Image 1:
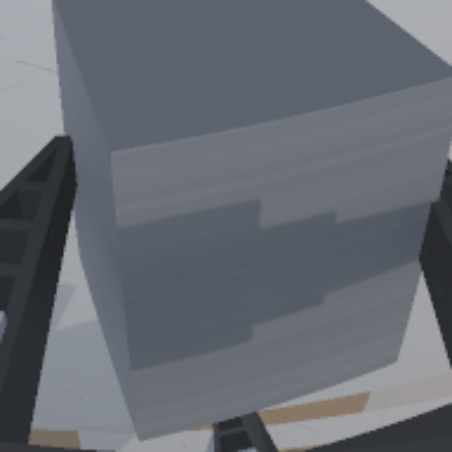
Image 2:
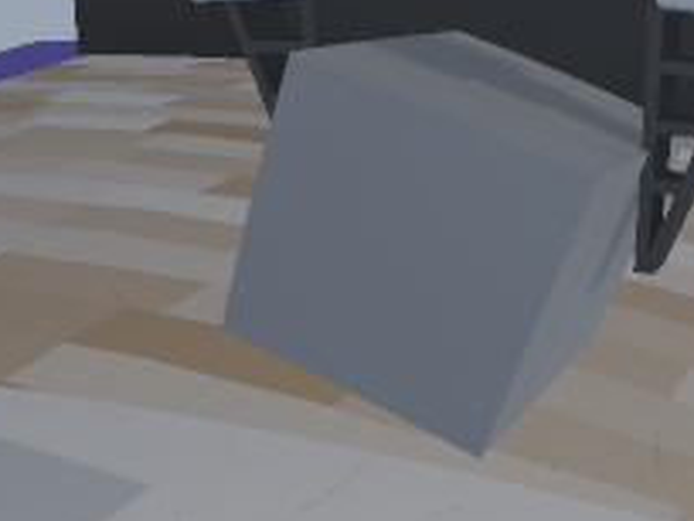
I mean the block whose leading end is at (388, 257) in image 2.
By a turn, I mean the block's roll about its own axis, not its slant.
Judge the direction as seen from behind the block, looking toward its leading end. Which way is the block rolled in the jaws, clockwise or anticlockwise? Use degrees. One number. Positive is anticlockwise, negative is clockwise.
+19
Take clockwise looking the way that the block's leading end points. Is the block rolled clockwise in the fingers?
no
